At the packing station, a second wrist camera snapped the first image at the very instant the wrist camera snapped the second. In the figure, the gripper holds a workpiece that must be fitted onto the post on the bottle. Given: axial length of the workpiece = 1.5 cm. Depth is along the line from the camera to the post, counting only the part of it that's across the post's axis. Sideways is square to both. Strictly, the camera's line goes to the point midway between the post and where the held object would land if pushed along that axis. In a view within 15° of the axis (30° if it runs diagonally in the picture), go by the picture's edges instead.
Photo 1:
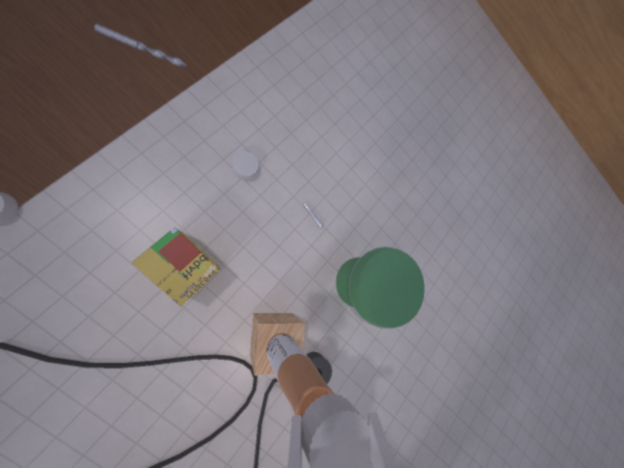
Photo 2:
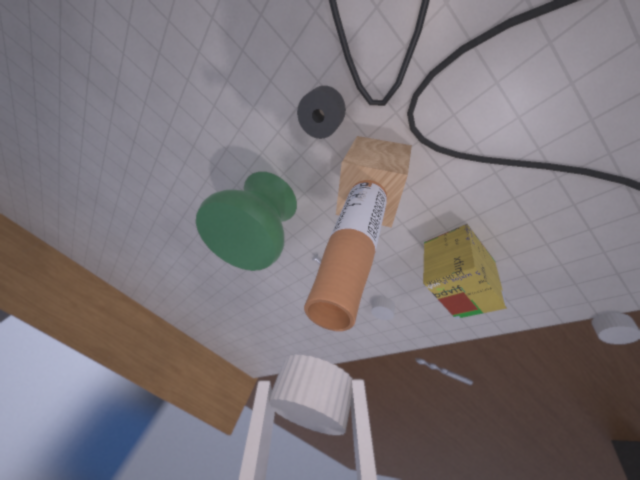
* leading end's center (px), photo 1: (328, 426)
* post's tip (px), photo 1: (317, 408)
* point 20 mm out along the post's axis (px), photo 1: (331, 430)
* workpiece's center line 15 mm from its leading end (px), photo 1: (341, 447)
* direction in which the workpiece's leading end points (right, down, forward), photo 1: [-0.30, 0.12, 0.95]
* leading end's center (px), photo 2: (318, 373)
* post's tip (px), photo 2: (328, 316)
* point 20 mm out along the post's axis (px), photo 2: (314, 359)
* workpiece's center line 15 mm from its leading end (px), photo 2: (305, 417)
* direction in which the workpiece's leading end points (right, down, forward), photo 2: [0.29, -0.65, 0.71]
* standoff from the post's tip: 23.2 mm
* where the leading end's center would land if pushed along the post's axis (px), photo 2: (333, 323)
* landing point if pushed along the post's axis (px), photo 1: (313, 400)
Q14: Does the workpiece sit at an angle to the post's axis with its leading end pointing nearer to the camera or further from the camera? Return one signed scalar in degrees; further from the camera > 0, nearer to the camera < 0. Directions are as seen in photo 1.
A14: 1
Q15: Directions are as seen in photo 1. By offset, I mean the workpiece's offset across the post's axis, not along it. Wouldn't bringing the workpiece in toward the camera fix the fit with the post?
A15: No
